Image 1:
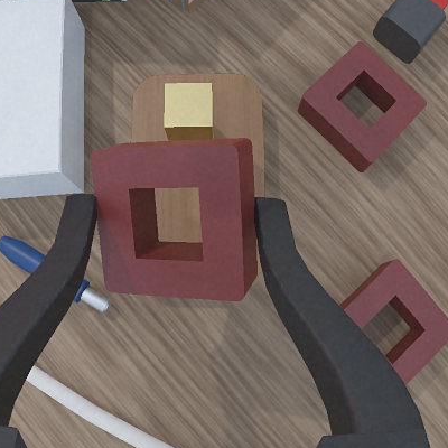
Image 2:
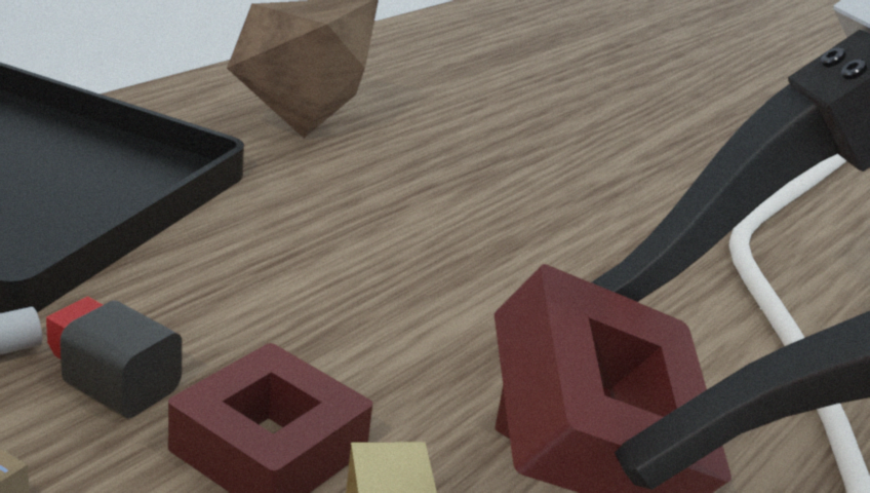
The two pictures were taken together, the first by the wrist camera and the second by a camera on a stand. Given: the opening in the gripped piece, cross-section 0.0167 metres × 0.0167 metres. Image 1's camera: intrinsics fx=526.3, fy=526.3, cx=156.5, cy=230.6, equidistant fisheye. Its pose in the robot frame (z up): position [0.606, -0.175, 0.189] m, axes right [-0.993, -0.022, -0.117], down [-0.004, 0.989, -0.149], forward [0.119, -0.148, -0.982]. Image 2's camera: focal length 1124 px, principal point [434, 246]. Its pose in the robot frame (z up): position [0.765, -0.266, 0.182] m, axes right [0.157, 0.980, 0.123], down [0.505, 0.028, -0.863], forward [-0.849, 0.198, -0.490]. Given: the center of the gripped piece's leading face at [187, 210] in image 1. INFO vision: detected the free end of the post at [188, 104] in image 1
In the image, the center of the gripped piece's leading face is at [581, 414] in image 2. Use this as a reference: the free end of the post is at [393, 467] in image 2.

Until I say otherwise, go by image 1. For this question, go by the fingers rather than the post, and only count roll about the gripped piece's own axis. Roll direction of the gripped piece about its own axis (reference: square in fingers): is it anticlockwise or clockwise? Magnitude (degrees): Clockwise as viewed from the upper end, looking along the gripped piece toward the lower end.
anticlockwise, 5.9°

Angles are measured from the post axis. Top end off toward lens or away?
toward

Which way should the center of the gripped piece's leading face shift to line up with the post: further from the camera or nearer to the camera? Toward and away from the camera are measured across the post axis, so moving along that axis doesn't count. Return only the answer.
further

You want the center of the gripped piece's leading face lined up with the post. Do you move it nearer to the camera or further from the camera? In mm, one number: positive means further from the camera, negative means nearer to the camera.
32.4
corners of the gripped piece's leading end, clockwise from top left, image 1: [117, 143], [252, 137], [258, 279], [130, 272]
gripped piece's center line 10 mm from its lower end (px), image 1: [172, 219]
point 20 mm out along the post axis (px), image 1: [183, 74]
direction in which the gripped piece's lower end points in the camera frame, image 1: [0.38, -0.26, 0.89]
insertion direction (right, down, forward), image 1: [0.12, 0.15, 0.98]
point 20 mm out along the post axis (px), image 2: [405, 376]
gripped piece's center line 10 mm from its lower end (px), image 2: [617, 384]
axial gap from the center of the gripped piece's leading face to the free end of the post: 11.4 mm
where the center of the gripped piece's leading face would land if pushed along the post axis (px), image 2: [570, 463]
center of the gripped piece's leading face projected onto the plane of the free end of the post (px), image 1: [189, 218]

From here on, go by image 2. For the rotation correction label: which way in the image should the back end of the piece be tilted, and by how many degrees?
Left, 27.5°

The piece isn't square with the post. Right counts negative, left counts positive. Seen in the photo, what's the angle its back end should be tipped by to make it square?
27.5°
